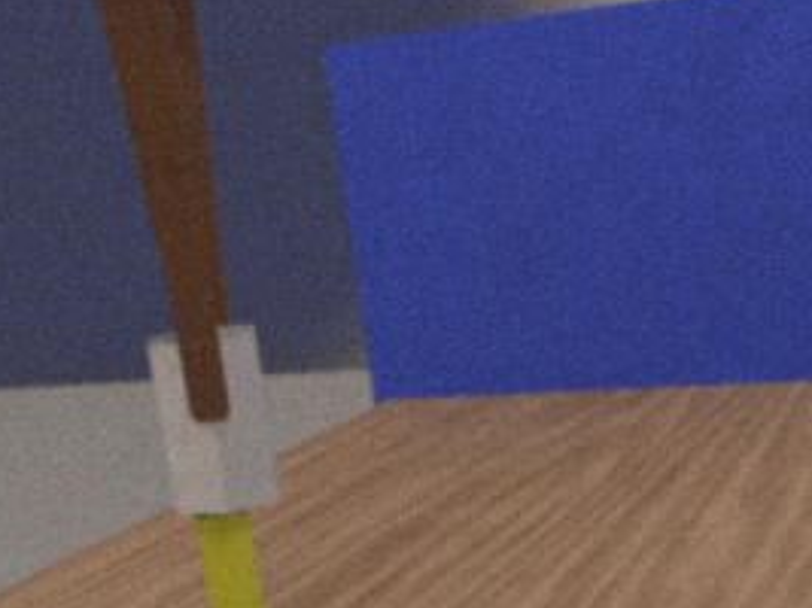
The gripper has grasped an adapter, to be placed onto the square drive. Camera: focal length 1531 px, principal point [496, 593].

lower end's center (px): [230, 500]
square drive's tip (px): [219, 510]
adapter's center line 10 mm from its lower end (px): [220, 446]
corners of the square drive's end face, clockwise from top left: [192, 508], [244, 500], [247, 511], [194, 520]
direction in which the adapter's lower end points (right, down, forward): [0.11, 0.95, 0.31]
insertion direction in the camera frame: [0.11, 0.95, 0.30]
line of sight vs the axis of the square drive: 77 degrees
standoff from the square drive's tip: 1.4 mm
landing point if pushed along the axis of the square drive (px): [231, 507]
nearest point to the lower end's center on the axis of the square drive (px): [218, 502]

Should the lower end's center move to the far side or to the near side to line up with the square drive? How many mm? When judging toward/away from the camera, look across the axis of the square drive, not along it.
Unclear from this view: probably between 4.0 mm to the near side and 7.0 mm to the far side. A closer look or another angle would help.

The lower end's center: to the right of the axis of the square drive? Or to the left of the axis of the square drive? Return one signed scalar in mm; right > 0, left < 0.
2.2

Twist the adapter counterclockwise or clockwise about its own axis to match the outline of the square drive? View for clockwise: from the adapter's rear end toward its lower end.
counterclockwise
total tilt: 1 degree
